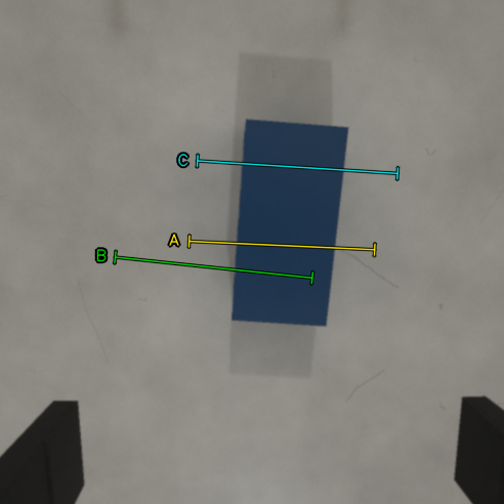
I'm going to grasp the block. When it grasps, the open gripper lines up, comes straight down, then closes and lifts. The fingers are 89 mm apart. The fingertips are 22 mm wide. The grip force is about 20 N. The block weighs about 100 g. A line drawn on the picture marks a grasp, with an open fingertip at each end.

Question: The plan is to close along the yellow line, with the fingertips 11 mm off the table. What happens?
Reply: It's held firmly, and lifts cleanly.
